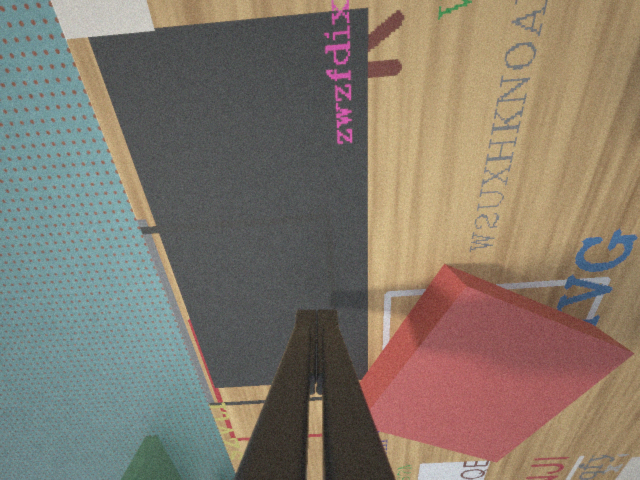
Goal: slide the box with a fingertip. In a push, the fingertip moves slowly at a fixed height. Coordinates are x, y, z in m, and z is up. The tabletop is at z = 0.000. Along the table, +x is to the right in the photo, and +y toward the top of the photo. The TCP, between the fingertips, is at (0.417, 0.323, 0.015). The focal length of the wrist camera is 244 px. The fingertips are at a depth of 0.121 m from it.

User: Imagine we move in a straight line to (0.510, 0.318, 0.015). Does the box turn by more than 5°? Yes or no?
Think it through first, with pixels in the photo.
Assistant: The push goes from (316, 318) to (501, 326).
In the photo, it goes mostly right.
The center of mass is at (473, 375). Projected to the push's height, it's at (478, 382).
The push's line passes above the center of mass.
Pushing right, above the center of mass, turns it clockwise.
Answer: Yes
